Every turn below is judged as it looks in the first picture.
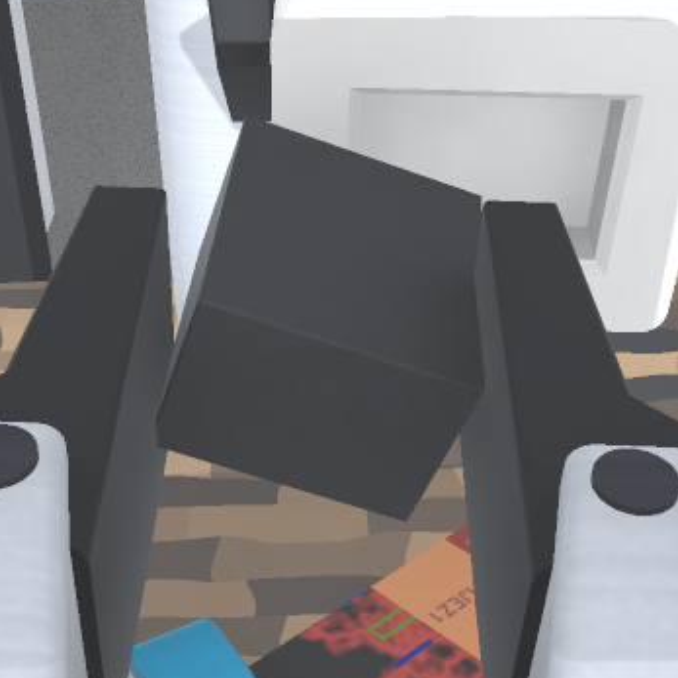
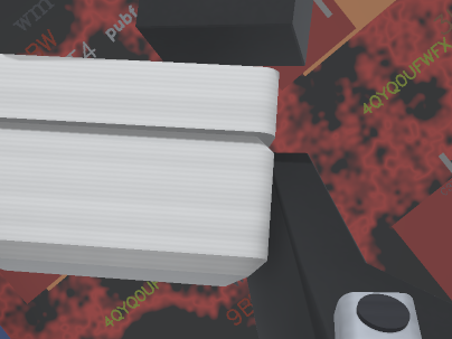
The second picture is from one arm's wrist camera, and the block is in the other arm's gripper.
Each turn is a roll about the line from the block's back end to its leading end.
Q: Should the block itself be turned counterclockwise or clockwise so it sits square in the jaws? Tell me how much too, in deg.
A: counterclockwise, 17 degrees
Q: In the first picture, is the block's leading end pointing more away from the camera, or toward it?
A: away
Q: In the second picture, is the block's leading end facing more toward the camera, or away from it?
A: toward
